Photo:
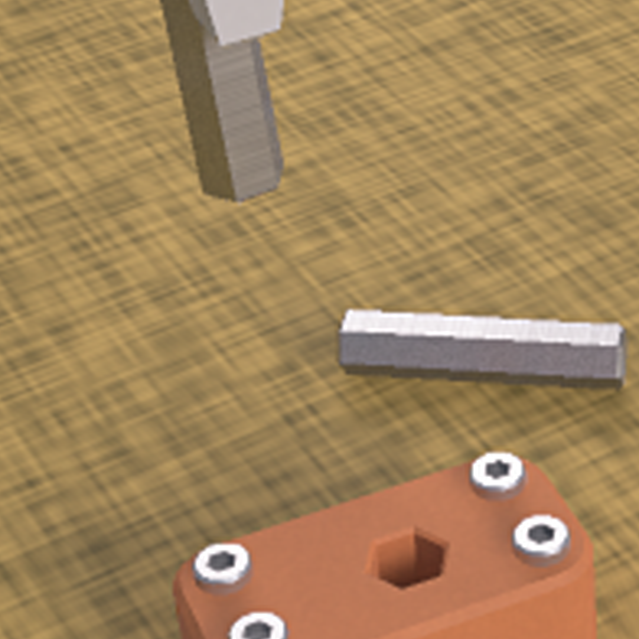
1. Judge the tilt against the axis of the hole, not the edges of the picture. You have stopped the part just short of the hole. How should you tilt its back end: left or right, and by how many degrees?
Right, 3°
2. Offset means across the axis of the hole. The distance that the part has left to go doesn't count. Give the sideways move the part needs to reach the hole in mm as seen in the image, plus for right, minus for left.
+11.3 mm
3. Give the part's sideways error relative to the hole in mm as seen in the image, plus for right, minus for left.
-11.3 mm
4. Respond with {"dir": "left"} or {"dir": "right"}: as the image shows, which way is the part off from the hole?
{"dir": "left"}
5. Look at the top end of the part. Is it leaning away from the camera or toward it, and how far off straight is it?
Away from the camera, 4 degrees
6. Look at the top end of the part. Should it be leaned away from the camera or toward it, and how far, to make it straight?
Toward the camera, 4 degrees
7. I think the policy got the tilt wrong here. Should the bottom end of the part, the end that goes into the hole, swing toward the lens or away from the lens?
away
